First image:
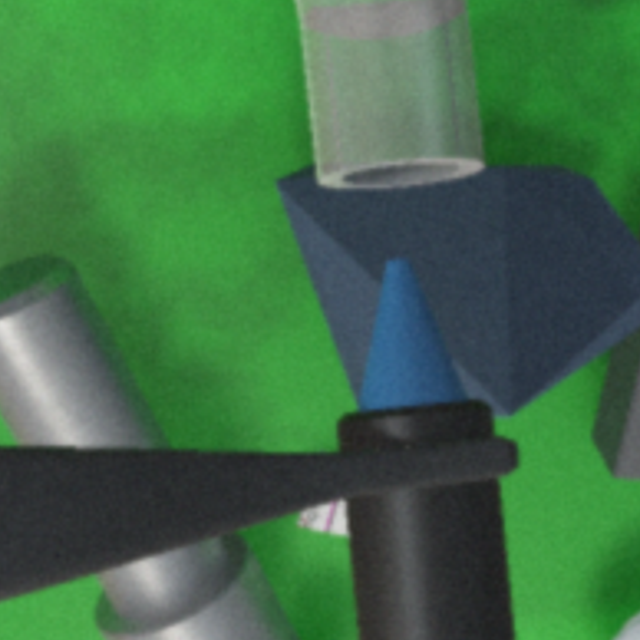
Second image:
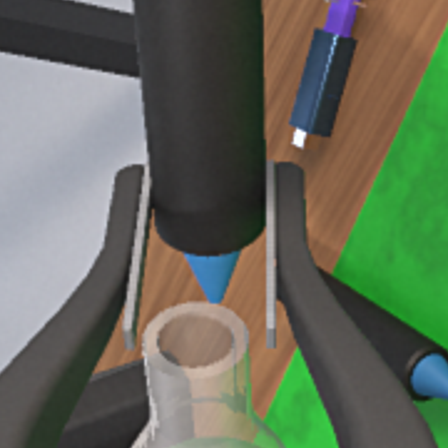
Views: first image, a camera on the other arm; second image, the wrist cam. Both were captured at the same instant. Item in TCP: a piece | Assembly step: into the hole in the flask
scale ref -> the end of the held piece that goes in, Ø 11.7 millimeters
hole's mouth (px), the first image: (401, 173)
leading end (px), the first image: (398, 260)
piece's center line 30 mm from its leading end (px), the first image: (428, 547)
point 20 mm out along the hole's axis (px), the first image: (422, 370)
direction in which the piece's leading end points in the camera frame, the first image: [-0.10, -0.99, -0.05]
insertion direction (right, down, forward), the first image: [-0.11, -0.99, -0.04]
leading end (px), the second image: (215, 298)
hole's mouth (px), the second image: (195, 339)
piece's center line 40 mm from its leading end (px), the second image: (202, 81)
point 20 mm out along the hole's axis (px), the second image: (187, 243)
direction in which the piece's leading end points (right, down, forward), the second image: [0.03, 0.79, 0.61]
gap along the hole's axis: 8.3 mm
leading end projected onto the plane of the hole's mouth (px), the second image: (218, 337)
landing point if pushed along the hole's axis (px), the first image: (389, 180)
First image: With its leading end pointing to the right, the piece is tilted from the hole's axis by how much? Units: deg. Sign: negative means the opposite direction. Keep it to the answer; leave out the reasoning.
0
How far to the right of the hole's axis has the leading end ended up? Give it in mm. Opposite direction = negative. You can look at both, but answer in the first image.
-1.3
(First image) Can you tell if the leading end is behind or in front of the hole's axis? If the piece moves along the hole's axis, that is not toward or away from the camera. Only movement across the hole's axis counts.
behind
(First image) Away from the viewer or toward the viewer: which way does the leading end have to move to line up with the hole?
toward
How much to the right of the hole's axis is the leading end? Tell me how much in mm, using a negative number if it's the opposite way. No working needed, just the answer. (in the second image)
+3.6
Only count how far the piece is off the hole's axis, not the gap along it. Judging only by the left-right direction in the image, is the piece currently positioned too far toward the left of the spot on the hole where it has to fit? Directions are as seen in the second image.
No
